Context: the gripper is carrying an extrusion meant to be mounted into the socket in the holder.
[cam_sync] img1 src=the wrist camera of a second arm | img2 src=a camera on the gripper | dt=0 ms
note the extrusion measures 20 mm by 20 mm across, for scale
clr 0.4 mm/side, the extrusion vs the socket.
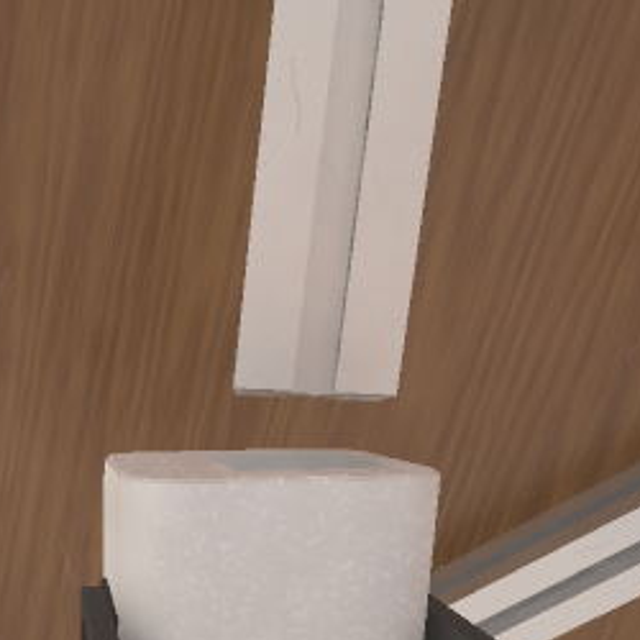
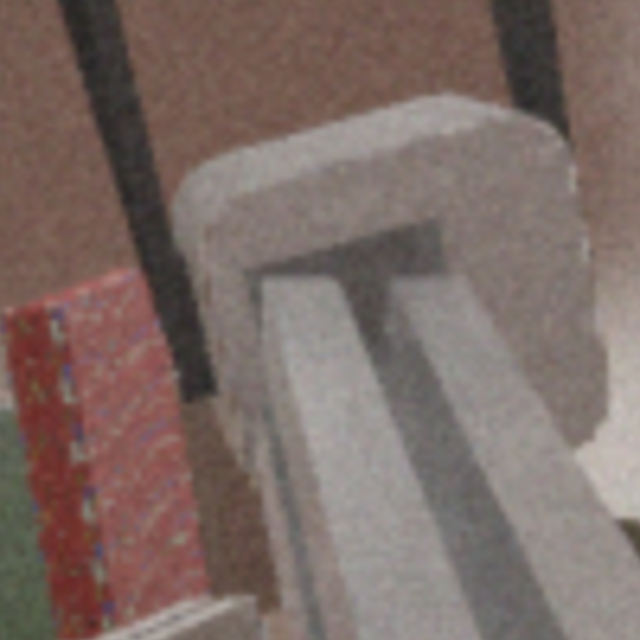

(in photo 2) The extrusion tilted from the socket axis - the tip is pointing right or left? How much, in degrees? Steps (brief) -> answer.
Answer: Tip at [357, 374]
50 mm back along its center line: [413, 524]
If it were straight, that would be at [452, 477]
The difference has a component of 35.0 px left
At about 11.96 px/mm, that's 35.0 / 11.96 = 2.9 mm
Its back end leans asin(2.9 / 50) = 3° that way, so its tip points right
So: Right, 3 deg
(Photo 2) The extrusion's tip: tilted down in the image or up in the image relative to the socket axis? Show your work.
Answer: Tip at [357, 374]
50 mm back along its center line: [413, 524]
If it were straight, that would be at [452, 477]
The difference has a component of 48.6 px down in the image
At about 11.79 px/mm, that's 48.6 / 11.79 = 4.1 mm
Its back end leans asin(4.1 / 50) = 5° that way, so its tip points up in the image
So: Up
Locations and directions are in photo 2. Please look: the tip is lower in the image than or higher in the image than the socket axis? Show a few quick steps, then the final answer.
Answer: Tip at [357, 374], socket at [360, 339]
Gap along the axis ≈ 8.8 mm
Pushed straight in, it lands at [343, 360]
Its miss has a component of 21.5 px down in the image
Scale that way ≈ 9.44 px/mm
Offset = 21.5 / 9.44 = 2.3 mm
So: Lower
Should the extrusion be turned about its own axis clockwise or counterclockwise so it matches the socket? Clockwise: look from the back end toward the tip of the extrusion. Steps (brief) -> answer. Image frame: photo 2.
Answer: Across its tip, its midline runs from [259, 375] to [454, 374]
Matched to the socket, that would run from [262, 399] to [453, 350]
So it's rolled about 14° clockwise
So: Counterclockwise
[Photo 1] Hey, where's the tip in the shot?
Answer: [309, 395]
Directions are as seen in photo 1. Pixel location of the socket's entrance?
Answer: [293, 461]
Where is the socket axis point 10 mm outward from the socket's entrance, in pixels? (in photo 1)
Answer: [297, 387]
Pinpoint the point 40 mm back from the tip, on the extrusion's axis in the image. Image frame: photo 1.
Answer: [347, 79]
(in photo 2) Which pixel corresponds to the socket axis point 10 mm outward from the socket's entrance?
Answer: [376, 354]
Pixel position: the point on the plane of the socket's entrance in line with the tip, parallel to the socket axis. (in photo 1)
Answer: [305, 459]
